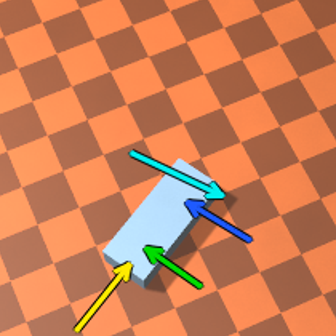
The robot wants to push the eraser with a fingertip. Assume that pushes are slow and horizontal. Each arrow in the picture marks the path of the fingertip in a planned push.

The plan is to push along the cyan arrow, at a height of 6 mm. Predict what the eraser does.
It slides, and turns clockwise by about 50° (seen from above).
